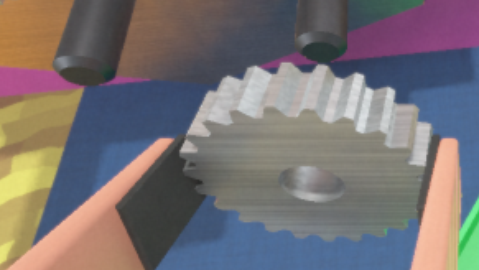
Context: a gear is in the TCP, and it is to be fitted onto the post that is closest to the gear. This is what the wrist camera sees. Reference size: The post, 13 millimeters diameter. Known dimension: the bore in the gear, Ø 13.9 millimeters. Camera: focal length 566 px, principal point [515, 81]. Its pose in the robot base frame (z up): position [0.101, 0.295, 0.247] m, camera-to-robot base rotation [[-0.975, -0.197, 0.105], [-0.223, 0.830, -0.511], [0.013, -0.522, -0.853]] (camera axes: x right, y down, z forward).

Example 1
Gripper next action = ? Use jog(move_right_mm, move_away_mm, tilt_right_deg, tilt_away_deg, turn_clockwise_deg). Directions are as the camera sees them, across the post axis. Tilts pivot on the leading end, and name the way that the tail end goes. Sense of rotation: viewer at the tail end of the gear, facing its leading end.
jog(-1.7, 3.3, 11, 9, 0)
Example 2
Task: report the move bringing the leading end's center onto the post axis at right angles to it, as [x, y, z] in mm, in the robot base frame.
[2.4, 0.9, -2.6]
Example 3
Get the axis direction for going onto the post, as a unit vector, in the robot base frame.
[0.35, -0.94, 0.00]
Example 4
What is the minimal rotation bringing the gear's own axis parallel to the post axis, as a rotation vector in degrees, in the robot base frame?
[-10, -4, 8]
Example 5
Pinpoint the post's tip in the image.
[320, 52]
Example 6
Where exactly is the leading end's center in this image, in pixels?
[324, 142]
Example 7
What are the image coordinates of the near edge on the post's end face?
[321, 42]
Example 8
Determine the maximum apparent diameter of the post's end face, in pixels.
38 px
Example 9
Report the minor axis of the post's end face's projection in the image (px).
20 px
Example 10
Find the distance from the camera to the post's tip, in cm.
15.3 cm
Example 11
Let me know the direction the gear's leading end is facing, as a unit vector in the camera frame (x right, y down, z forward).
[0.00, -0.74, 0.68]
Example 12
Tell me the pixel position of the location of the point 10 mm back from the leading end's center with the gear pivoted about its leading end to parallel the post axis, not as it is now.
[322, 184]
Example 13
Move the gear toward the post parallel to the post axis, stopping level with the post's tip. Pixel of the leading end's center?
[328, 45]
